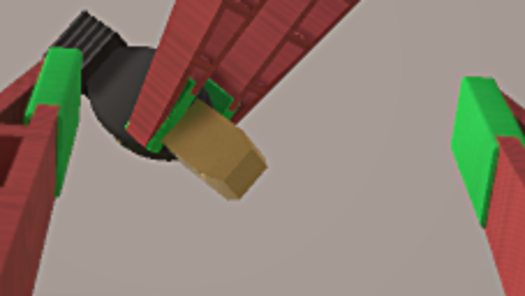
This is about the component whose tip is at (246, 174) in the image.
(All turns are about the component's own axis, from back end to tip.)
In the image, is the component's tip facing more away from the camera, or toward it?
Toward
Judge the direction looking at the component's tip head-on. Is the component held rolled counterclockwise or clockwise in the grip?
Clockwise
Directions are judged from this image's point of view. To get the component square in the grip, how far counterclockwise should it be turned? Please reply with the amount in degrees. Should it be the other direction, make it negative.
17
